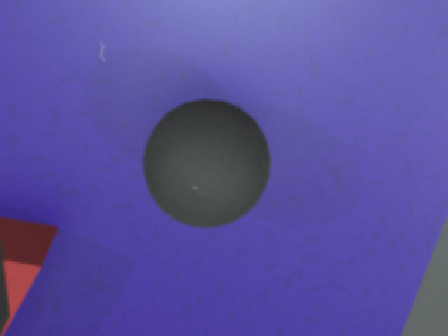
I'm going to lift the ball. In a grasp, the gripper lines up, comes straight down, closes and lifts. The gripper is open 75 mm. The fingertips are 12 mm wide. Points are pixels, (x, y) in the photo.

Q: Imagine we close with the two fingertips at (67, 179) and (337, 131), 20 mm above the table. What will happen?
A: It's held firmly, and lifts cleanly.
